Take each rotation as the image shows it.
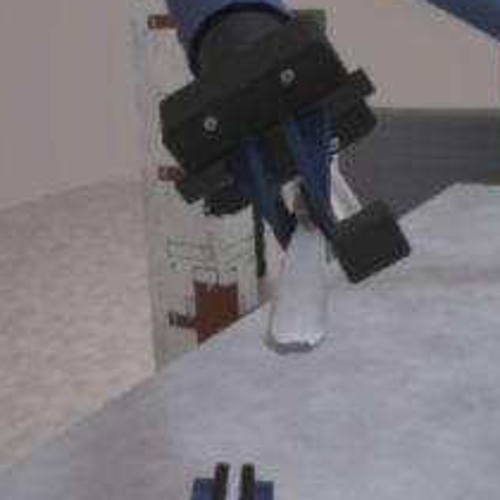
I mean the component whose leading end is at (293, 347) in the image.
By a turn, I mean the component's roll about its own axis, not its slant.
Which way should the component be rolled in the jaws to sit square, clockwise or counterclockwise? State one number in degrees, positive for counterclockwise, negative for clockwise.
29

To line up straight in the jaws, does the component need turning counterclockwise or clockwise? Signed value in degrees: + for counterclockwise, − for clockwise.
29
